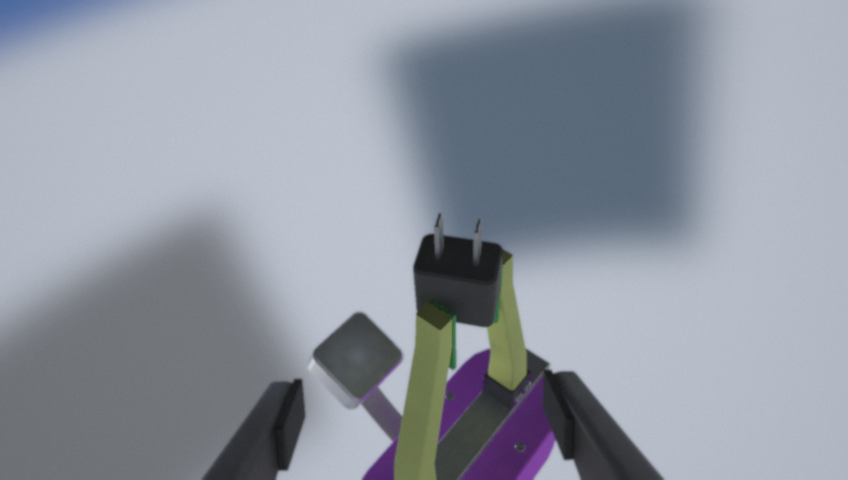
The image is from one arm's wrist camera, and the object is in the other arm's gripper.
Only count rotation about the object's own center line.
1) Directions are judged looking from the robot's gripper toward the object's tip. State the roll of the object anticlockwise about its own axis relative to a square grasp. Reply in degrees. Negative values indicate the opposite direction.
-26

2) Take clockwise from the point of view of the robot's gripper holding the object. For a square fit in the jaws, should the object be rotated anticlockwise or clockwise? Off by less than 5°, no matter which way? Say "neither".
Anticlockwise
